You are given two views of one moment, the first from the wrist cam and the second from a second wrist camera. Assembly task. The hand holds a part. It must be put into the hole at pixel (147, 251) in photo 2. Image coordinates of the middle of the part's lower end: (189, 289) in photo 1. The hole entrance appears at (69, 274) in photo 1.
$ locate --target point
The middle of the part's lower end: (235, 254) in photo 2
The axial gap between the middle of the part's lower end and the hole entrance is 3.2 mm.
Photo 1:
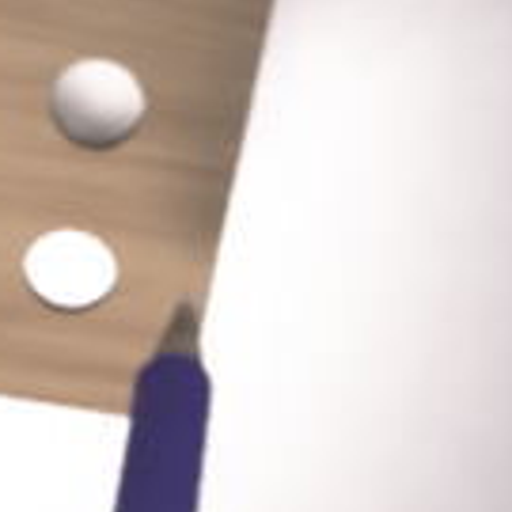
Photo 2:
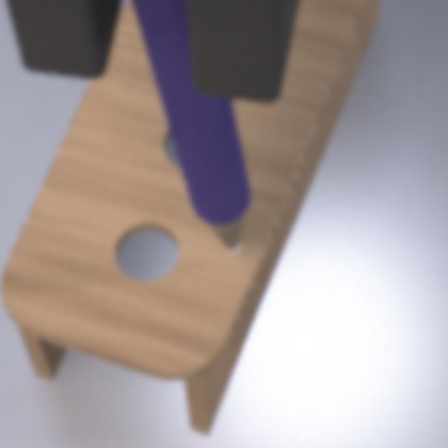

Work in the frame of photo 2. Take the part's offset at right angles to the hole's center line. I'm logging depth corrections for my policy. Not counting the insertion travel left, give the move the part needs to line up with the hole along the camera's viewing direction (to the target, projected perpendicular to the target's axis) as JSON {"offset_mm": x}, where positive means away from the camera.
{"offset_mm": 3.4}
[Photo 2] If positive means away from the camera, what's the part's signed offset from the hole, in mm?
-3.4 mm
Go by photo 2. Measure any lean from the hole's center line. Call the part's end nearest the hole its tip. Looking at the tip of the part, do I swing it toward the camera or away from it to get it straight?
Toward
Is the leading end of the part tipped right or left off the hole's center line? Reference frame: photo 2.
Right
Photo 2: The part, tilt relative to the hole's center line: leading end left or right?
Right
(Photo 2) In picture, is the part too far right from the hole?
Yes
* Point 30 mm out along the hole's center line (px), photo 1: (50, 427)
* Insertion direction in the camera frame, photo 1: [0.02, -0.64, 0.77]
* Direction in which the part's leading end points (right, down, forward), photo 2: [0.18, 0.28, 0.94]
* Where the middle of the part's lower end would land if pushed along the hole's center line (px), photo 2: (235, 265)
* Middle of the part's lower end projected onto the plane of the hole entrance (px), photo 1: (190, 274)
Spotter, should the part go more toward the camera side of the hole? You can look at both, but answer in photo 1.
No
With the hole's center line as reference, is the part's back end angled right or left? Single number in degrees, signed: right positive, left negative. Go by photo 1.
-4
